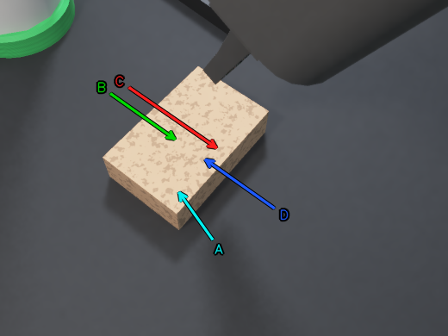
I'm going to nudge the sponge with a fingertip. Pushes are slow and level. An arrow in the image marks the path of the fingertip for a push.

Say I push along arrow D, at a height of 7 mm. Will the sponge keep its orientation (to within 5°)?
Yes.
